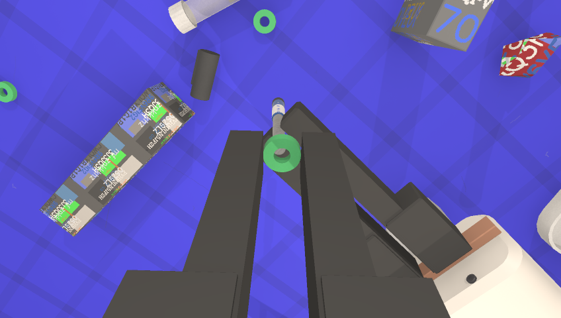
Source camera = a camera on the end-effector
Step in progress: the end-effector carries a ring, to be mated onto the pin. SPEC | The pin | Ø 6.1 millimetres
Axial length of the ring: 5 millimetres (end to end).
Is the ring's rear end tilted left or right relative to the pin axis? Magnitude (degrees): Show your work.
Leading end at (282, 150)
10 mm back along its center line: (281, 162)
If it were straight, that would be at (282, 160)
The difference has a component of 0.6 px left
At about 2.52 px/mm, that's 0.6 / 2.52 = 0.2 mm
Its rear end leans asin(0.2 / 10) = 1° that way, so its leading end points right
Answer: 1 degree left
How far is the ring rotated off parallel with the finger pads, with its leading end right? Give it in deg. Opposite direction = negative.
0
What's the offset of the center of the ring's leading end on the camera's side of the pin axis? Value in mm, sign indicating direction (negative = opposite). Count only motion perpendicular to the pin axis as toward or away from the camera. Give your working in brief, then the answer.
Leading end at (282, 150), pin at (278, 149)
Gap along the axis ≈ 7.7 mm
Pushed straight on, it lands at (281, 143)
Its miss has a component of 5.4 px towards the camera
Scale that way ≈ 2.09 px/mm
Offset = 5.4 / 2.09 = 2.6 mm
Answer: 2.6
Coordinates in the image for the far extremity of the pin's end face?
(278, 153)
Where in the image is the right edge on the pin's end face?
(284, 149)
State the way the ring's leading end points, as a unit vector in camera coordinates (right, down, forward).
[0.01, -0.48, 0.88]
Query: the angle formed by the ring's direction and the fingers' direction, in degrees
0
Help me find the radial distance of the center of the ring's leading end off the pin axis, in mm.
3.0
